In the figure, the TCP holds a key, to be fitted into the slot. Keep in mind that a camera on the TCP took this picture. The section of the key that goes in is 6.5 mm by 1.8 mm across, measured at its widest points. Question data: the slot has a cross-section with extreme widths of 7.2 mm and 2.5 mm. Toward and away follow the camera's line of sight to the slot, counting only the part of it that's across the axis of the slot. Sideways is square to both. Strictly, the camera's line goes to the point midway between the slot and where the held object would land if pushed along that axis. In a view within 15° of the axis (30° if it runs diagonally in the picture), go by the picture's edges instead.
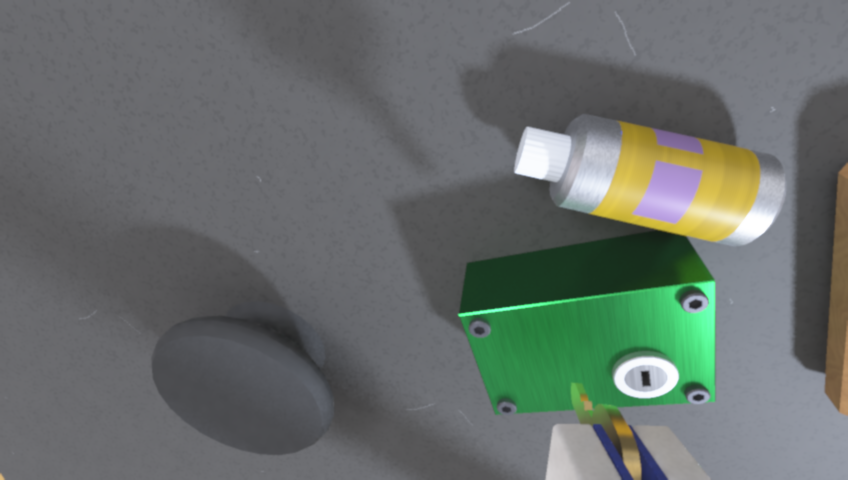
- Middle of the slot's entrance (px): (645, 378)
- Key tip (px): (574, 386)
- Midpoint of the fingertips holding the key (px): (603, 466)
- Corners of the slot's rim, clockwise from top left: (640, 370), (649, 370), (650, 386), (642, 386)
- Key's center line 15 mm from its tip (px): (588, 418)
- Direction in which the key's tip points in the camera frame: [0.12, -0.19, 0.98]
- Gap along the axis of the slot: 16 mm
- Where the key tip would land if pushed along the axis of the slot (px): (568, 342)

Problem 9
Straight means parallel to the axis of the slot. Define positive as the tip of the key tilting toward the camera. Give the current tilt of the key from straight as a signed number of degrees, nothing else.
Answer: -19

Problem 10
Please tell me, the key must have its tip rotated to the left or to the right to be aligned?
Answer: To the right.

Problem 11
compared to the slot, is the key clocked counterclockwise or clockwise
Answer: clockwise

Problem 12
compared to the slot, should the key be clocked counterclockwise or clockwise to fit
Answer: counterclockwise

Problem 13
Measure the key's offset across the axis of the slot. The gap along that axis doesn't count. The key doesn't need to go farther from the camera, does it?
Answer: Yes, it does.

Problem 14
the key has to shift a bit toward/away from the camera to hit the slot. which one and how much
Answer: away, 19 mm
